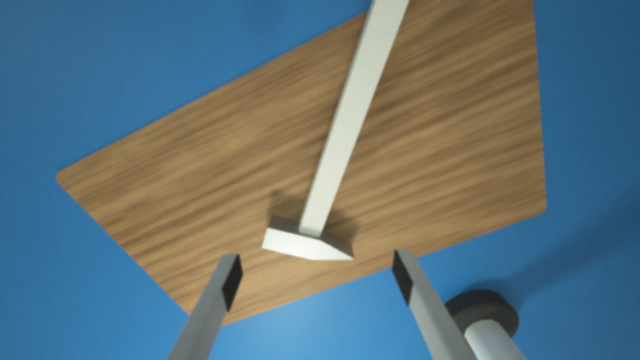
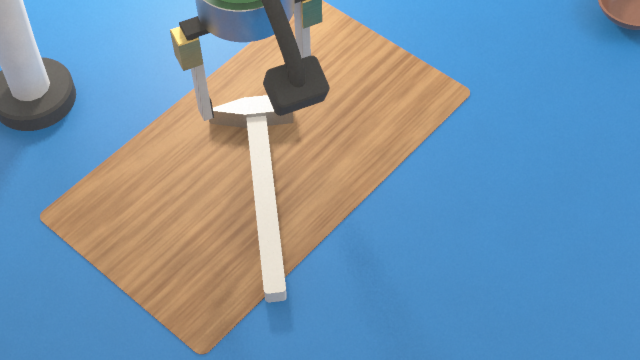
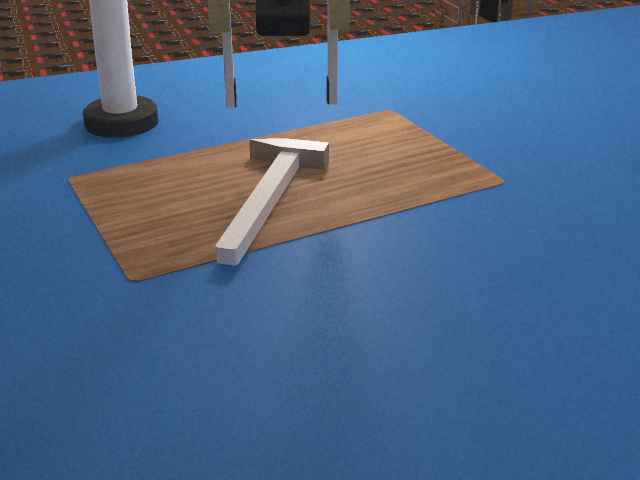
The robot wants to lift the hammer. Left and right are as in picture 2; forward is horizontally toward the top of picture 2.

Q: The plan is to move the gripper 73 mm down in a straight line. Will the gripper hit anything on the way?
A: No.
